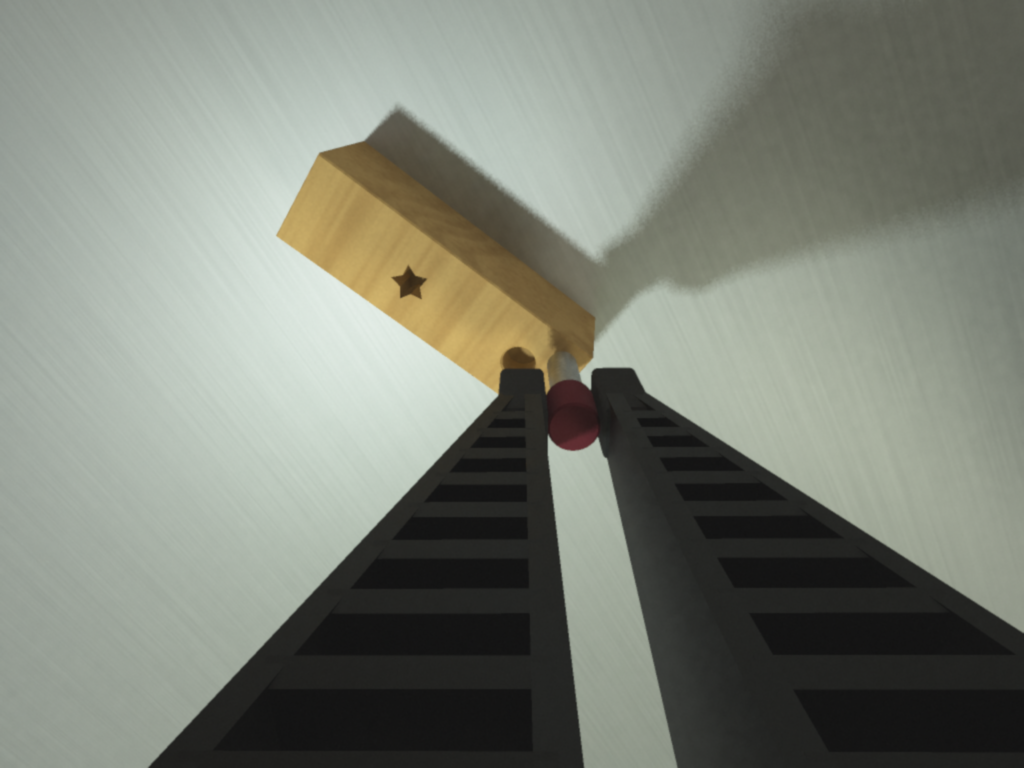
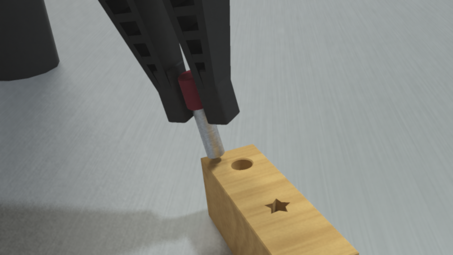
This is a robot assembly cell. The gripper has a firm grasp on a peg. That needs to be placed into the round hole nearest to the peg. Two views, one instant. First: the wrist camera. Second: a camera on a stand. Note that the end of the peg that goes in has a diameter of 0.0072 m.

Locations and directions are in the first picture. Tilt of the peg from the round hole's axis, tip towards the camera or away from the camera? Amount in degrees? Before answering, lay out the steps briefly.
Tip at (561,365)
30 mm back along its center line: (571,416)
If it were straight, that would be at (551,429)
The difference has a component of 16.0 px towards the camera
At about 4.44 px/mm, that's 16.0 / 4.44 = 3.6 mm
Its tail end leans asin(3.6 / 30) = 7° that way, so its tip points away from the camera
Answer: Away, 7°
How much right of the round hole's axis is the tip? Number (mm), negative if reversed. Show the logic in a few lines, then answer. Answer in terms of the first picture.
Tip at (561,365), round hole at (518,363)
Gap along the axis ≈ 2.6 mm
Pushed straight in, it lands at (562,360)
Its miss has a component of 42.1 px right
Scale that way ≈ 4.09 px/mm
Offset = 42.1 / 4.09 = 10.3 mm
Answer: 10.3
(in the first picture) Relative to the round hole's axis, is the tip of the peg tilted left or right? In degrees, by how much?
Left, 6°
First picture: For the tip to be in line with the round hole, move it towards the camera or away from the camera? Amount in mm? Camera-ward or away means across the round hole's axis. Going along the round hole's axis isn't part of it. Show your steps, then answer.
The first picture: tip at (561,365), round hole at (518,363)
The second picture: tip at (216,154), round hole at (241,163)
Let g be the gap along the axis, d the offset away from the first picture's camera, and s the offset to the right in the first picture
s ≈ 10.3 mm
In the first picture it looks -2.6 mm out along the axis: 0.44 g + 0.9 d - 0.07 s = -2.6
In the second picture it looks 4.7 mm out along the axis: 0.87 g + 0.35 d + 0.36 s = 4.7
Solving: g = 2.5 mm, d = -3.3 mm
Answer: Away, 3.3 mm
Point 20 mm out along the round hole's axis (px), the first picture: (506,401)
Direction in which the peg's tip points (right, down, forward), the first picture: [0.01, -0.36, 0.93]
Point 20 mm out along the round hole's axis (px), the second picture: (236,117)
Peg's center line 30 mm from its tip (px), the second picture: (194,86)
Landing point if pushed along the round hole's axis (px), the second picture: (216,160)
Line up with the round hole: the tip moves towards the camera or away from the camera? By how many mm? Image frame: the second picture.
Towards, 5.3 mm
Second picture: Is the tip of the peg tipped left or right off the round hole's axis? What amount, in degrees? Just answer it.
Right, 9°
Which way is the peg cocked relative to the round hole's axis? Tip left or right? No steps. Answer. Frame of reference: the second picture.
Right
